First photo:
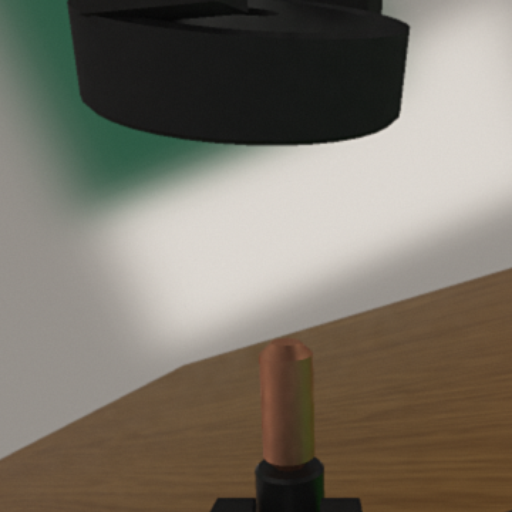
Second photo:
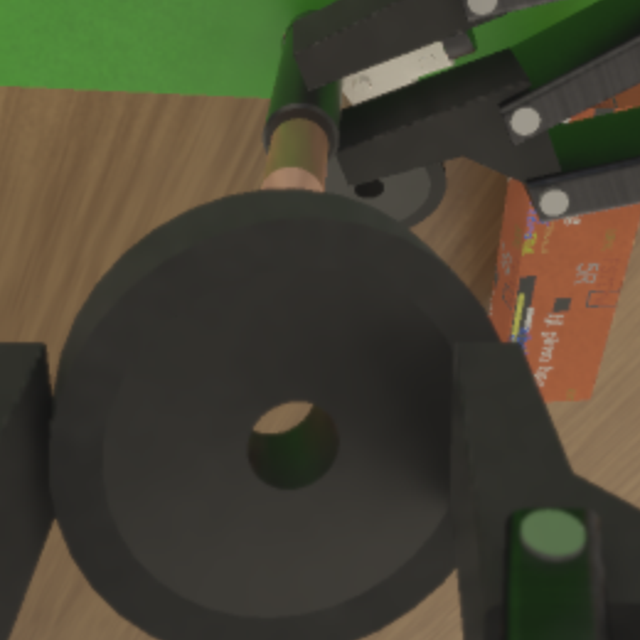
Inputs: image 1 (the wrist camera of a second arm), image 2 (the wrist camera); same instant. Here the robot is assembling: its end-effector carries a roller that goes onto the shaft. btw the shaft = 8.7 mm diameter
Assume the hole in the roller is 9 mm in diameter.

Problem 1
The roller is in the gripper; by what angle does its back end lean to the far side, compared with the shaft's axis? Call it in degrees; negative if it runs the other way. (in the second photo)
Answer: -13
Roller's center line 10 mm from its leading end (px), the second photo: [290, 436]
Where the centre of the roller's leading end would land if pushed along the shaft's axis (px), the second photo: [296, 234]
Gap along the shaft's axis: 36.3 mm
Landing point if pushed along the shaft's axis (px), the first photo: [257, 340]
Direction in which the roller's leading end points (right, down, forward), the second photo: [-0.24, -0.16, 0.96]
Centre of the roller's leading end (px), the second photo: [274, 393]
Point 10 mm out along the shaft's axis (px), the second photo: [285, 237]
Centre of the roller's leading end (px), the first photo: [246, 102]
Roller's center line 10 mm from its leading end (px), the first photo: [246, 27]
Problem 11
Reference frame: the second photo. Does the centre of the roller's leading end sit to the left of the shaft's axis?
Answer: No
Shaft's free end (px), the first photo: [285, 341]
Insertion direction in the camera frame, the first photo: [0.00, 0.96, 0.28]
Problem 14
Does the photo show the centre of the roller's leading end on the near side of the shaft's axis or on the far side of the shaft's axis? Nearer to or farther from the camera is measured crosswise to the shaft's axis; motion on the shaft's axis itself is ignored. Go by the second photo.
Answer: Far side
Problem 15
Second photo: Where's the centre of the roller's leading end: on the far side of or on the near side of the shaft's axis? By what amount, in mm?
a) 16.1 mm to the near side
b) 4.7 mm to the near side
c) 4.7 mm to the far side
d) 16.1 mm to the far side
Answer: c
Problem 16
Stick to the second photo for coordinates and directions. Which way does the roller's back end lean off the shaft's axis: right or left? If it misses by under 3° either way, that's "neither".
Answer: Right
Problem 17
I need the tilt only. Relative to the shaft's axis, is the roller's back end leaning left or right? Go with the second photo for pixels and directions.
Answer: Right
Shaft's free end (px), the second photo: [290, 202]
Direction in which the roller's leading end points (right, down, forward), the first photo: [-0.08, 0.84, 0.54]
